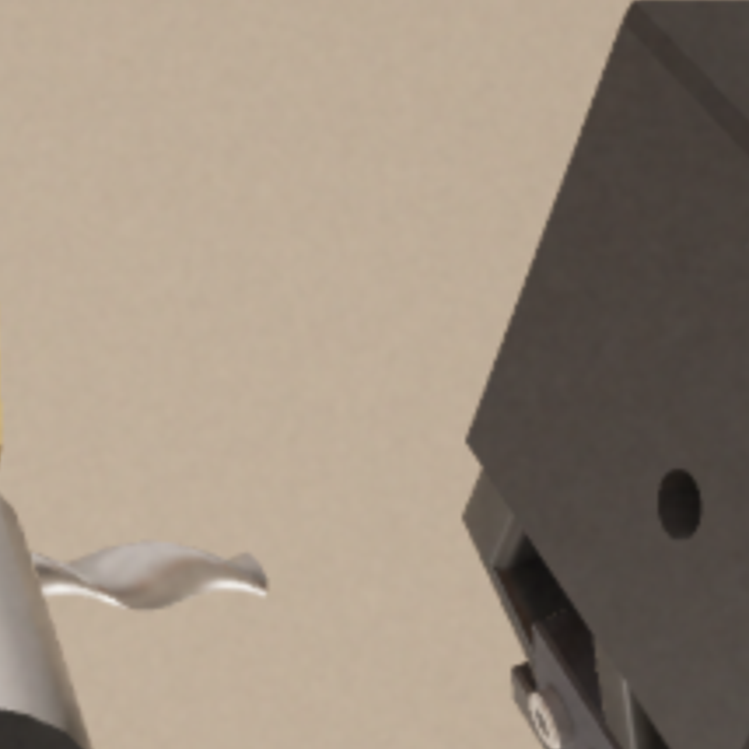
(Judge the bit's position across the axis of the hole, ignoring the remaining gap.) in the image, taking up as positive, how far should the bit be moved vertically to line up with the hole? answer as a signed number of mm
+1.7 mm
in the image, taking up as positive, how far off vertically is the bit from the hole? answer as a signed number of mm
-1.7 mm
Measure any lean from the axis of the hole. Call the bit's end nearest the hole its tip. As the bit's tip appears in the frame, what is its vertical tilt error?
Tip tilted down
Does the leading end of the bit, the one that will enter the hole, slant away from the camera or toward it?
away
